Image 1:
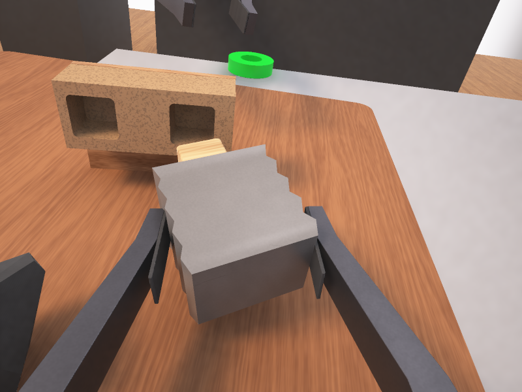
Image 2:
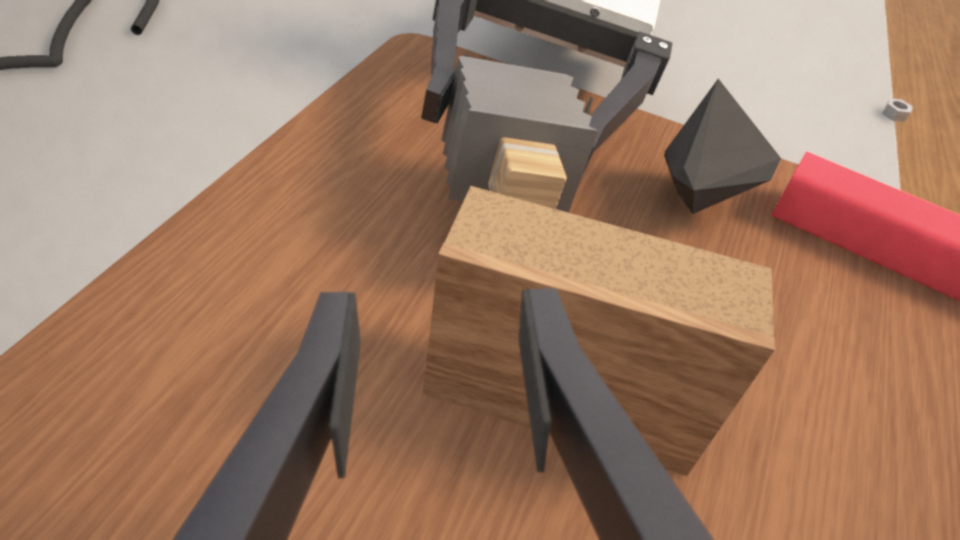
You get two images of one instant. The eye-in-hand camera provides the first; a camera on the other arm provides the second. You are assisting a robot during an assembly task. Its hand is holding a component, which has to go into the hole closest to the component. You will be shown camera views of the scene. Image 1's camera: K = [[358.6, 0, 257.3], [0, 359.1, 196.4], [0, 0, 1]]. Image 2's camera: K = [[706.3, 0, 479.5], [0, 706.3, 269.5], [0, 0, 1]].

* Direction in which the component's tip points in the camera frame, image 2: [0.10, 0.64, -0.76]
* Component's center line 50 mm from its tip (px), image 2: [511, 129]
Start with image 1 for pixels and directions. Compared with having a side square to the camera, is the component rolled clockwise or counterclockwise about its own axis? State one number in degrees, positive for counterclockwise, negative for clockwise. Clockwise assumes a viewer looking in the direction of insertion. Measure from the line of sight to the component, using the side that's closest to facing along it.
-16
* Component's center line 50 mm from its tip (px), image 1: [234, 234]
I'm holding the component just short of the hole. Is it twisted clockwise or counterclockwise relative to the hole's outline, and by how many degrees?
Counterclockwise, 5 degrees.
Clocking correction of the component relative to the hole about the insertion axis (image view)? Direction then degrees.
CW 5 deg
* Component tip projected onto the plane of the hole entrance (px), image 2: [511, 251]
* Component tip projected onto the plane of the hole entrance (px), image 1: [203, 132]
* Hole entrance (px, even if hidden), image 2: [531, 249]
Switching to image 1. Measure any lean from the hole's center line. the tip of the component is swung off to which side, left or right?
left
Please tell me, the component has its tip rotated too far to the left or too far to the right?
Too far to the left.
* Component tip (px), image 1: [199, 158]
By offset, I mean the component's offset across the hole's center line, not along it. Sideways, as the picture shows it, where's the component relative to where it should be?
Too far right
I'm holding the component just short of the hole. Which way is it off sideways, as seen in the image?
Right.
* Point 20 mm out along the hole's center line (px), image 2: [544, 211]
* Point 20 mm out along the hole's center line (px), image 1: [188, 143]
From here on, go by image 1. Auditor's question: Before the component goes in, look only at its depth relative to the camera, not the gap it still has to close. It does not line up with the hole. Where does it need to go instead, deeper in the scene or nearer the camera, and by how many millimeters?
Nearer the camera, 2.2 mm
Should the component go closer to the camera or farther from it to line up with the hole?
Closer
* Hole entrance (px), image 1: [192, 126]
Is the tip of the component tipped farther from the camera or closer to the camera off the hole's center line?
Closer
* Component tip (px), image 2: [530, 198]
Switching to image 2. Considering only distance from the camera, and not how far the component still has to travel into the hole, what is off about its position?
It is too far from the camera
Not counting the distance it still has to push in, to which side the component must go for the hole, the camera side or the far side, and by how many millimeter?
To the camera side, 3.5 mm.
